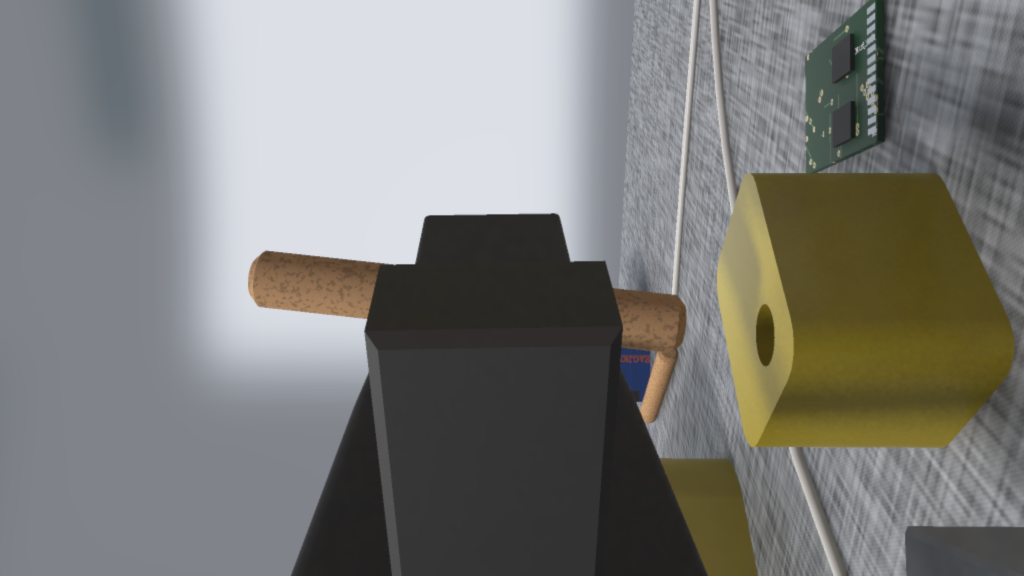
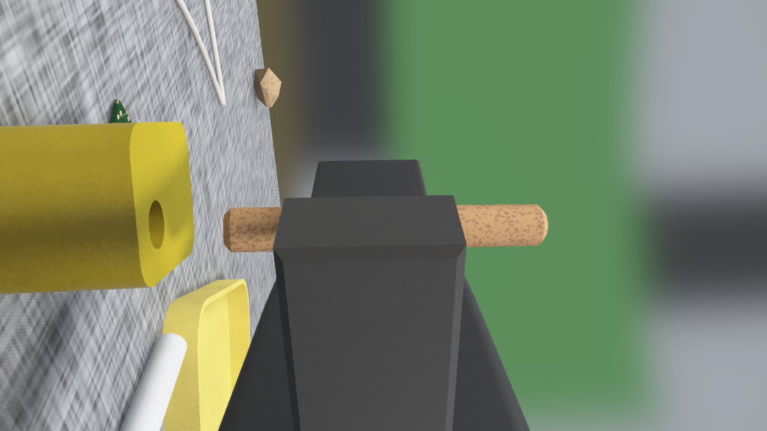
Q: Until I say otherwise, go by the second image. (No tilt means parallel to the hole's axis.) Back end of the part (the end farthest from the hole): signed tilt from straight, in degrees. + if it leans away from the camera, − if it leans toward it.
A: 6°

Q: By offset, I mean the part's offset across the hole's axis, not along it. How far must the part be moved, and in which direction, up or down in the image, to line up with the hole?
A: 2 mm up

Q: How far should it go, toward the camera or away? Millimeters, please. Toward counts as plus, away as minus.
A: +1 mm
